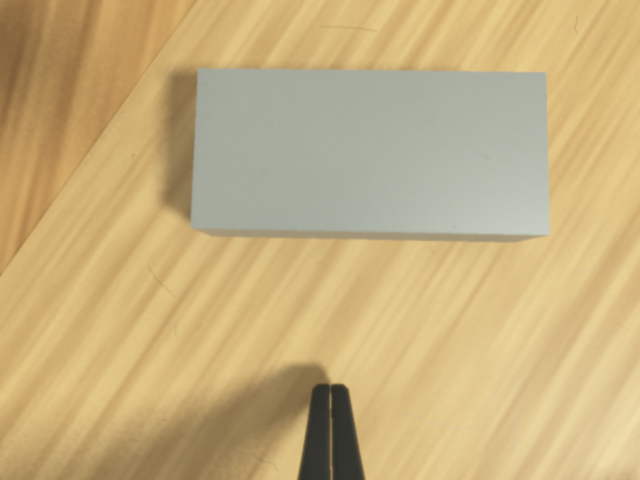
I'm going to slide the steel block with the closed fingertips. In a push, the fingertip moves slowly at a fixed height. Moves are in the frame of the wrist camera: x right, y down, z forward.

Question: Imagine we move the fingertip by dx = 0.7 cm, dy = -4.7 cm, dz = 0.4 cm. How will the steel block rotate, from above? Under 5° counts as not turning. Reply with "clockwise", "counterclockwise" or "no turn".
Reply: no turn

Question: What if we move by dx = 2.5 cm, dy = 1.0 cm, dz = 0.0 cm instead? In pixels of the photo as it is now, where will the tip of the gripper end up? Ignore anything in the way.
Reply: (440, 434)

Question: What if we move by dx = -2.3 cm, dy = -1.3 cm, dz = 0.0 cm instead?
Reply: (228, 334)

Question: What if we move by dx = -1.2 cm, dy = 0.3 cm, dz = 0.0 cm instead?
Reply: (277, 402)

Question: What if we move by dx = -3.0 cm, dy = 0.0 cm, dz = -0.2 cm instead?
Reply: (194, 394)
